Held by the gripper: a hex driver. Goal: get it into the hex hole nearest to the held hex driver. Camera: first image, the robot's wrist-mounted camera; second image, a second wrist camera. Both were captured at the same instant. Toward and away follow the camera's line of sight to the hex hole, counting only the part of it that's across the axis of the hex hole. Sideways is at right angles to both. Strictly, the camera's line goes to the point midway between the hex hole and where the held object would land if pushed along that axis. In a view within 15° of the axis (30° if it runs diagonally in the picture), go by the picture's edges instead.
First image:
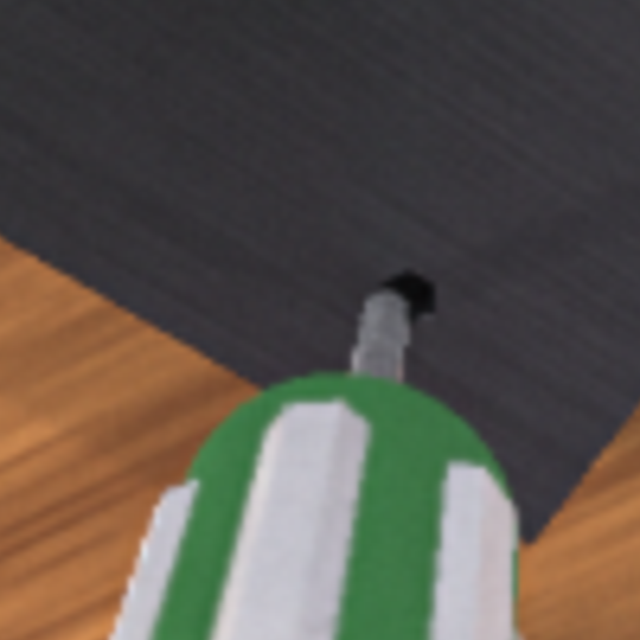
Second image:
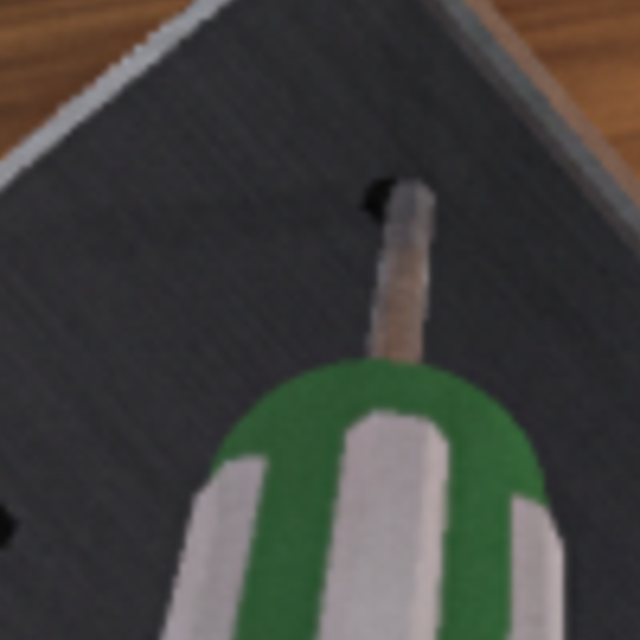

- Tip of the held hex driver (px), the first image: [386, 313]
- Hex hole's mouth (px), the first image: [408, 298]
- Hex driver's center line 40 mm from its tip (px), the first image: [345, 556]
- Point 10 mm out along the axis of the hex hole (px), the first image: [415, 372]
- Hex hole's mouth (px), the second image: [388, 202]
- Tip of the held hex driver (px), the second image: [411, 198]
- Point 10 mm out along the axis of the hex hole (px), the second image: [371, 246]
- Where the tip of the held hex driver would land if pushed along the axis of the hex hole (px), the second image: [411, 197]
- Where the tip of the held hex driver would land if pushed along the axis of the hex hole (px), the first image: [386, 310]

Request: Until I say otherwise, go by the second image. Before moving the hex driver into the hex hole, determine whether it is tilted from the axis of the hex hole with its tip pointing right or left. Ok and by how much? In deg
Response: Left, 6 degrees

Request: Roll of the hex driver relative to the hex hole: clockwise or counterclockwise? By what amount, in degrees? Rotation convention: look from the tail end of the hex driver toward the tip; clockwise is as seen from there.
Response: Hard to tell from this view: somewhere between 17 degrees clockwise and 16 degrees counterclockwise. A closer look or another angle would help.

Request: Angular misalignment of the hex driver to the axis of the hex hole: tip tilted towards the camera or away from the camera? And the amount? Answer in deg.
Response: Towards, 8 degrees

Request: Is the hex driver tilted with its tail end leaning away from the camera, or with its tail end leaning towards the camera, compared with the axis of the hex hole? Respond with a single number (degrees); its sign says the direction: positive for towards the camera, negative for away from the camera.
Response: -8

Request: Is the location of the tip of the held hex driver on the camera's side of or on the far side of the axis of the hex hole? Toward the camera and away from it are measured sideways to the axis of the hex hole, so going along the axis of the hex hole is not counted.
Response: Camera's side

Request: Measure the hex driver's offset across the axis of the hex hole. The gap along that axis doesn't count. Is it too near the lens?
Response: Yes

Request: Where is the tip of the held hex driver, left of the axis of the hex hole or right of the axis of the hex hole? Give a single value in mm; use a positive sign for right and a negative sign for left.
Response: 1

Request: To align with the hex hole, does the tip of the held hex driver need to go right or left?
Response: Left
